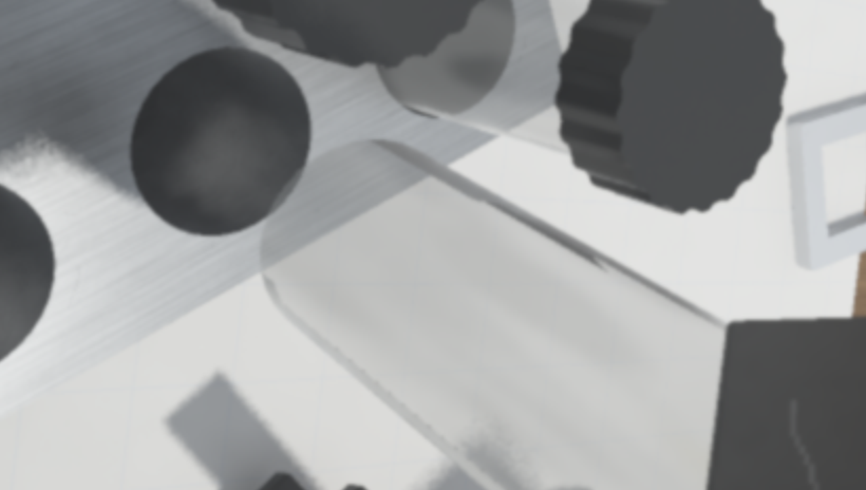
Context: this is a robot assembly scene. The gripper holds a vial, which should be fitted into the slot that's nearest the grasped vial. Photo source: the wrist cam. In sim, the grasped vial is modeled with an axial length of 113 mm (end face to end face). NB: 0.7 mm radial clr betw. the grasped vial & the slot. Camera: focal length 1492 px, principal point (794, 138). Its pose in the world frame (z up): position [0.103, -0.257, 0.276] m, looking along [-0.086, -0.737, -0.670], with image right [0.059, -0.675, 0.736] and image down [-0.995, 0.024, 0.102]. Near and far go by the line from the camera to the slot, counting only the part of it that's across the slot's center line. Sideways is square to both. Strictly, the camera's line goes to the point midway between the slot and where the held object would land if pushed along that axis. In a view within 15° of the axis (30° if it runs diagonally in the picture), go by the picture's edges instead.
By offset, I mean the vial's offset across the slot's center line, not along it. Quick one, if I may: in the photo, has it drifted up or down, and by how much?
Down, 5.7 mm
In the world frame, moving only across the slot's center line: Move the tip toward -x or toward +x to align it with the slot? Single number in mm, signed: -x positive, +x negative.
-5.0
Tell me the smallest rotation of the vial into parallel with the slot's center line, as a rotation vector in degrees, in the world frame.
[9, 3, 1]
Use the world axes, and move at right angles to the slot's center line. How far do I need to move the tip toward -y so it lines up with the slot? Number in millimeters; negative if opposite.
2.8
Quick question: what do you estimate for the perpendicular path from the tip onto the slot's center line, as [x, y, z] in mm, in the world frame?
[5.0, -2.8, 0.4]
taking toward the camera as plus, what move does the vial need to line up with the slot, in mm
-0.7 mm
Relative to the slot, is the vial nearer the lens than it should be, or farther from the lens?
Nearer
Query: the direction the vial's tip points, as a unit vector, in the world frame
[0.15, -0.11, -0.98]
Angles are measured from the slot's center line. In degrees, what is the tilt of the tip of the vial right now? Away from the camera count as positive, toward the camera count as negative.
+7°
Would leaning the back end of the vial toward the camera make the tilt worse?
Yes
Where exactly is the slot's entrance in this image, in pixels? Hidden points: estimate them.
(225, 142)
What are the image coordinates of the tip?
(360, 238)
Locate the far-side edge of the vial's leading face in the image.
(435, 268)
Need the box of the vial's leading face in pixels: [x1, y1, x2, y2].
[267, 147, 446, 327]
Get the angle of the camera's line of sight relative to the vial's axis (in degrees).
31
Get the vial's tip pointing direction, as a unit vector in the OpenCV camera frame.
[-0.64, -0.25, 0.73]
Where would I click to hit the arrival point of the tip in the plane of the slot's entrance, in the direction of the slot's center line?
(205, 175)
